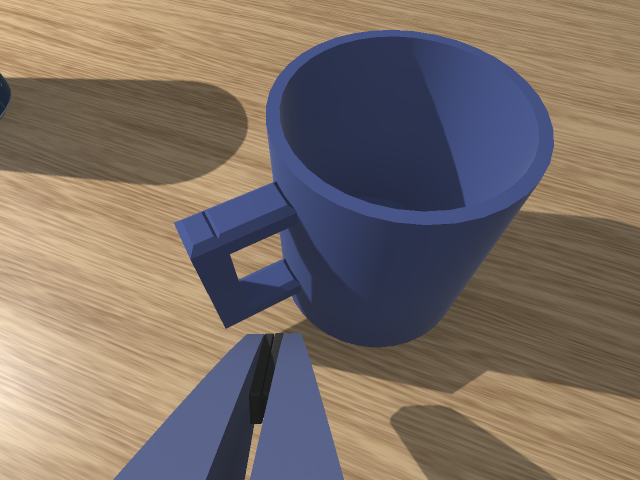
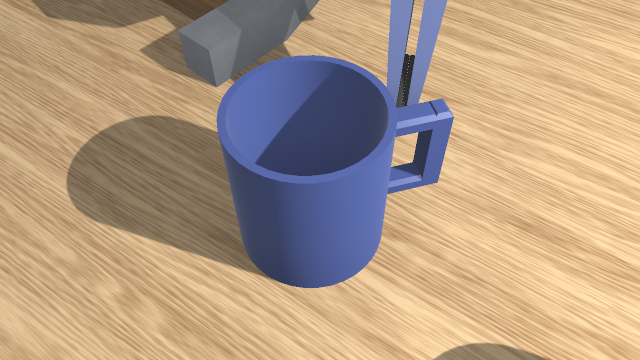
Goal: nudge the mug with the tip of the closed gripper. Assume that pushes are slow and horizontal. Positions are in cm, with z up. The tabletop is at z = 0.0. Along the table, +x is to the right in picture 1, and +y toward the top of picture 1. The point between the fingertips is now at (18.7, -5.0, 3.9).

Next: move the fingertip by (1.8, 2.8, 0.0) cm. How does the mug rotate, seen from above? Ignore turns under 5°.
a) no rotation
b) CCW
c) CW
a

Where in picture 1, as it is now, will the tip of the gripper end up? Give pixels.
(337, 257)

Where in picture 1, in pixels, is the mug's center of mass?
(366, 222)

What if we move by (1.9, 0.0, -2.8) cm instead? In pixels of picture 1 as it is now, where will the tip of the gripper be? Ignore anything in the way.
(338, 372)

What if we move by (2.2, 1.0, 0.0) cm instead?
(355, 310)

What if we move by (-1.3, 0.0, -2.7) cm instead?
(241, 371)

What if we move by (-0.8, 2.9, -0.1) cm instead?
(255, 253)

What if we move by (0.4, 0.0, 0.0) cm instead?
(290, 343)

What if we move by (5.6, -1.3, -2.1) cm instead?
(462, 408)

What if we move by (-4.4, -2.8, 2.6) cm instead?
(9, 450)
